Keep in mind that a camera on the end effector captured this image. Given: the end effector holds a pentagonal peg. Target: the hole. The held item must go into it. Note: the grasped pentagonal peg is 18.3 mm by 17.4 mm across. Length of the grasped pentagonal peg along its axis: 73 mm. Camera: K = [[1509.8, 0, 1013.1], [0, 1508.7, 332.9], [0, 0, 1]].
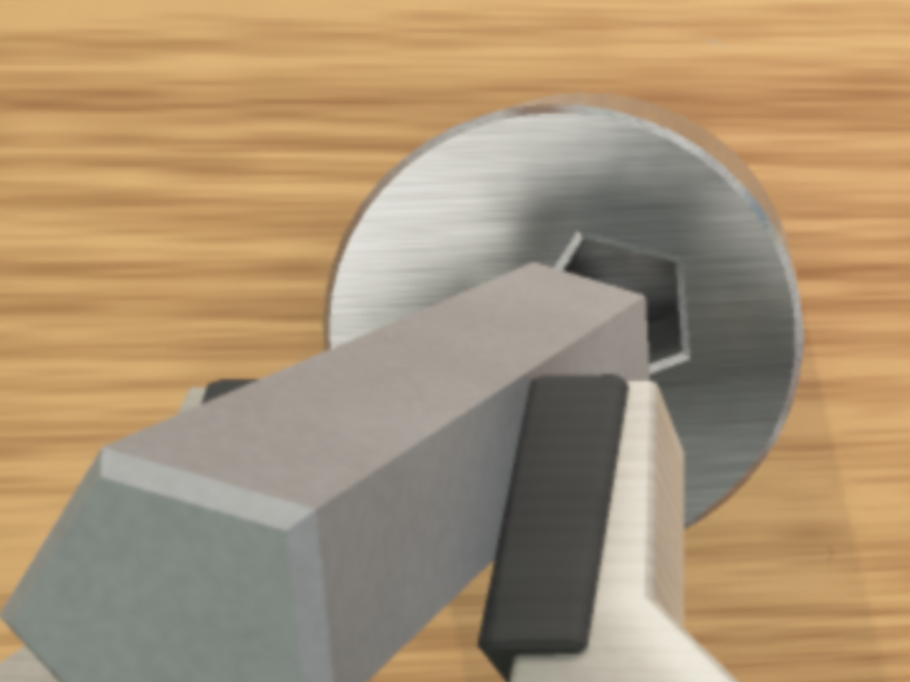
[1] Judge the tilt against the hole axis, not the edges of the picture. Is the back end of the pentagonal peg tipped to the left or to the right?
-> left
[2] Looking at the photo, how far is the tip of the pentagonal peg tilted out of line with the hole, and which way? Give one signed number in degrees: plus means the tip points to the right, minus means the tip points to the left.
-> 10°
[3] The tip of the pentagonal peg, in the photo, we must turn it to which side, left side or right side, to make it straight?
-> left
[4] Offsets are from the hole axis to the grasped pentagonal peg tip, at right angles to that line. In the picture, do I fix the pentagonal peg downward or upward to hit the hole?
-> Fix it downward in the picture.
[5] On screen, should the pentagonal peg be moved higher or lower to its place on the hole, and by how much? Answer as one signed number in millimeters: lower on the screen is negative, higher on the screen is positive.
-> -4.6 mm
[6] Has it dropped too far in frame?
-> No
